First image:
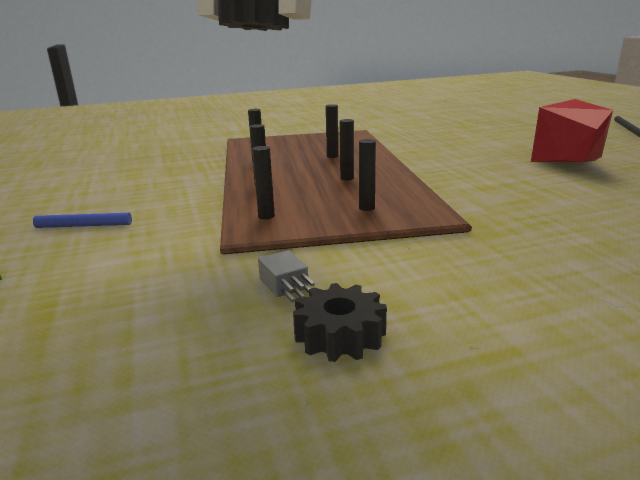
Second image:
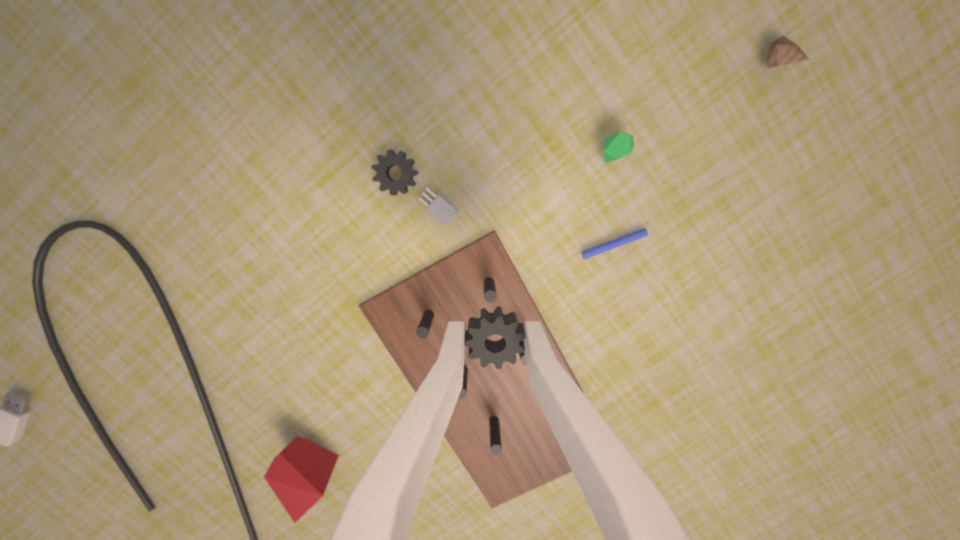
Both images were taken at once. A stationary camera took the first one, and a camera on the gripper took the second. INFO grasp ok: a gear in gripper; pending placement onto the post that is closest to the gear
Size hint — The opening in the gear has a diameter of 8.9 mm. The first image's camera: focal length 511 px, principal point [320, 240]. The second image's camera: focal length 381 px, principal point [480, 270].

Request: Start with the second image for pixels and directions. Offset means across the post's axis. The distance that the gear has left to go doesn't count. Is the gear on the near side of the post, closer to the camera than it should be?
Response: No
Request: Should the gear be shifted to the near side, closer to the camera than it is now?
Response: Yes
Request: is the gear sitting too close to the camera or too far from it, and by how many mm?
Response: too far from the camera, 2.3 mm
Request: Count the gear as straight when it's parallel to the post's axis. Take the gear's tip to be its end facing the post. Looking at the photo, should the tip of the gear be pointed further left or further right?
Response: It should be pointed further left.
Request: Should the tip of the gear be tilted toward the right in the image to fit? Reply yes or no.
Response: no
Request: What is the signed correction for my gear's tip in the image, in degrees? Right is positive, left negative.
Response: -2°
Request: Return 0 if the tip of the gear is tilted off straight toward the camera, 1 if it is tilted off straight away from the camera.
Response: 0
